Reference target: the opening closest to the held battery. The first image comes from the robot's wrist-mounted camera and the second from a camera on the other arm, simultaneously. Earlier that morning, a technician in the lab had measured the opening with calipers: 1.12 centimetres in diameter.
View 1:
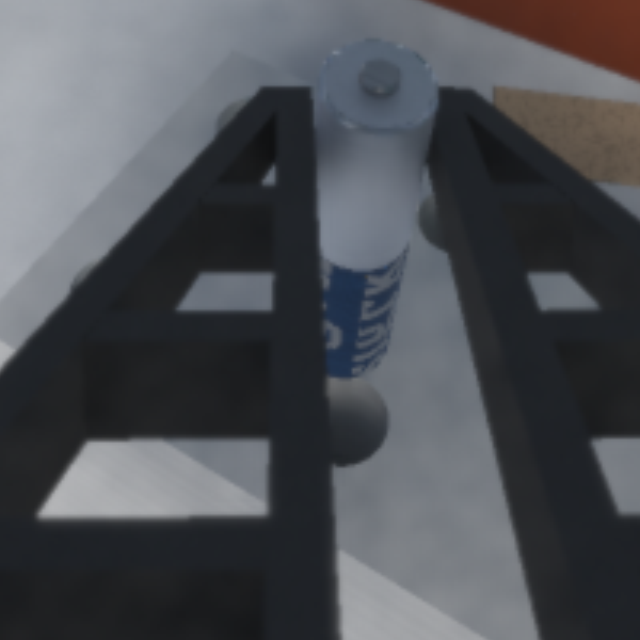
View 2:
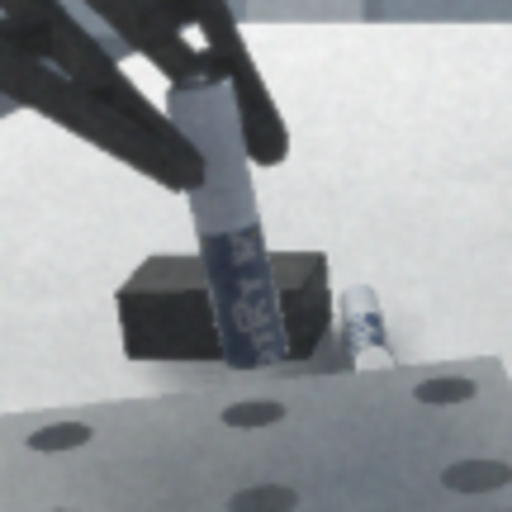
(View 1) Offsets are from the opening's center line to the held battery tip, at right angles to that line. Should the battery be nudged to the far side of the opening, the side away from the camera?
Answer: No

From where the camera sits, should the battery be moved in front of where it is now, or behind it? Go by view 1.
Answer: in front

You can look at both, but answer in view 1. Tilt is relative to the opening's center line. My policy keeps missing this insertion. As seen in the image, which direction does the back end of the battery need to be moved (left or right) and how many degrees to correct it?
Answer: Left, 3 degrees

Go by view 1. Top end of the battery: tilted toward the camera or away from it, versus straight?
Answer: Toward

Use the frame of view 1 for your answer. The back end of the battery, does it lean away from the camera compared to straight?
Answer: No

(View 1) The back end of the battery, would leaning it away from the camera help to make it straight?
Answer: Yes
